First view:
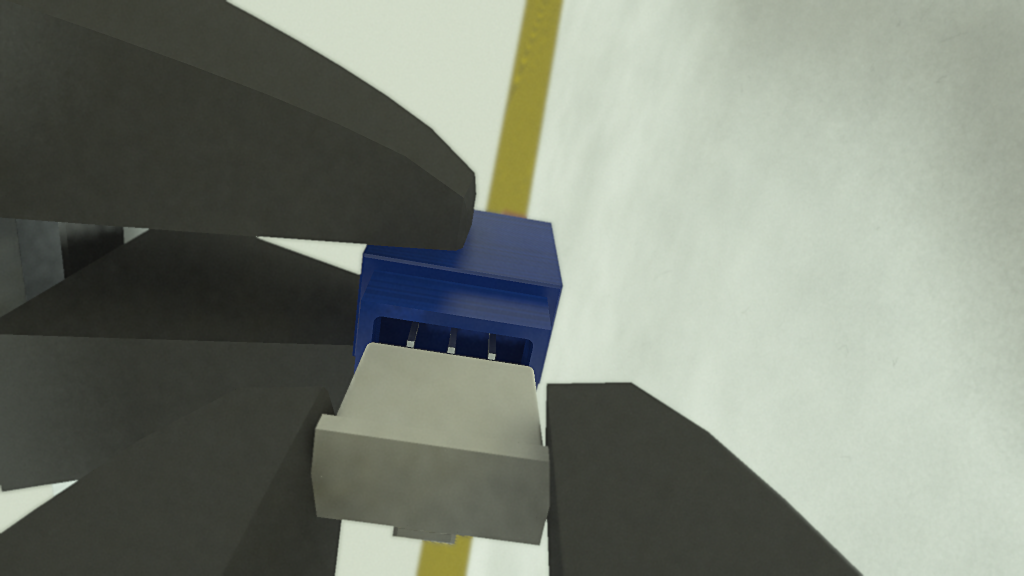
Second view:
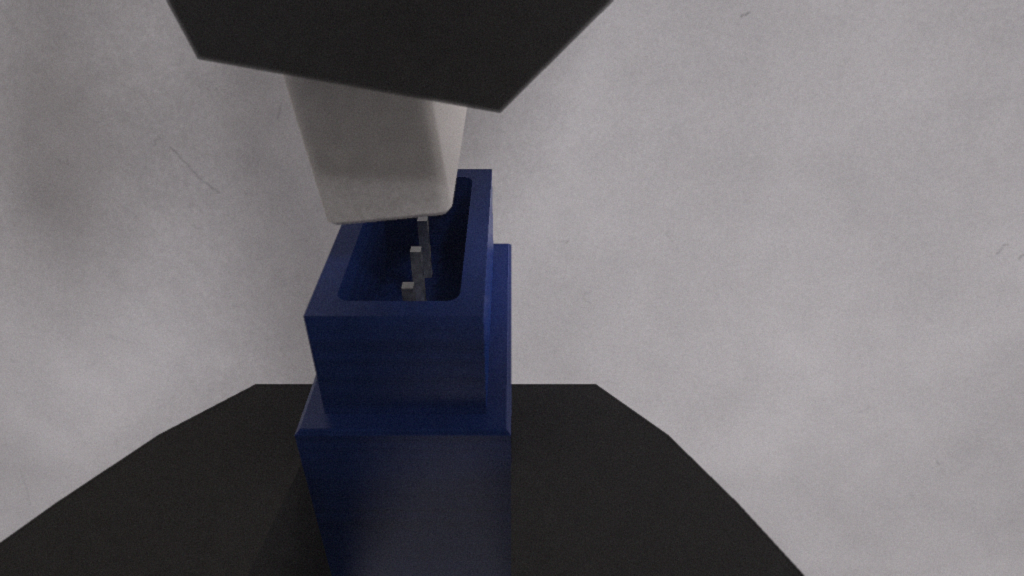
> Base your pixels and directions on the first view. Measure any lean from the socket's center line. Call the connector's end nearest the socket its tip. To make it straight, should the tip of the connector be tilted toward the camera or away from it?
The tip should be tilted 6° toward the camera.
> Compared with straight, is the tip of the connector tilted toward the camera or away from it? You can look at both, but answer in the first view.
The tip is tilted 6° away from the camera.
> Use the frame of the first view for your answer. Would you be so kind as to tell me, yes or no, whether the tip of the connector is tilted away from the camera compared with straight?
Yes
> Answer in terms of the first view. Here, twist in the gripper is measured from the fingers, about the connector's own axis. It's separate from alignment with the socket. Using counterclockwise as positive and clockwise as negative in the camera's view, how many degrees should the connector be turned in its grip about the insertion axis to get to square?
+11°
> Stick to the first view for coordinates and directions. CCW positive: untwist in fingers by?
+11°
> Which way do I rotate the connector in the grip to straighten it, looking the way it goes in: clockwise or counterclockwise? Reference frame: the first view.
counterclockwise
